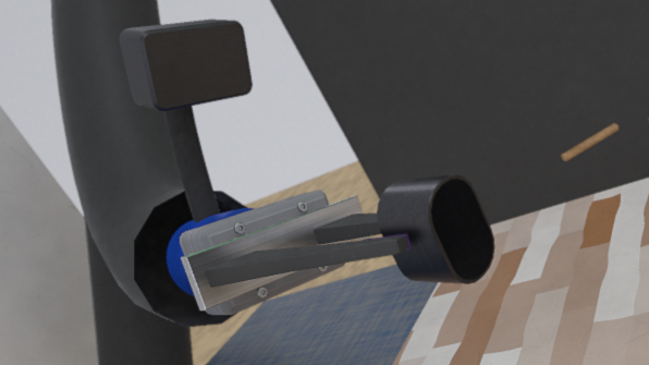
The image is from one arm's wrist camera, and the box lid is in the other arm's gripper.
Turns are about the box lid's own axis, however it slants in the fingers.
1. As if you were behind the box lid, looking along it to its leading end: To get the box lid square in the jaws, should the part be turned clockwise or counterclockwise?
Counterclockwise
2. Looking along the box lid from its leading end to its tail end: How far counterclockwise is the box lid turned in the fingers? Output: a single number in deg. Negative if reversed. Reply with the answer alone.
15
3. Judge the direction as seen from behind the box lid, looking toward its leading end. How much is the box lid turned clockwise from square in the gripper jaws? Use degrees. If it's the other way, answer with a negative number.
15
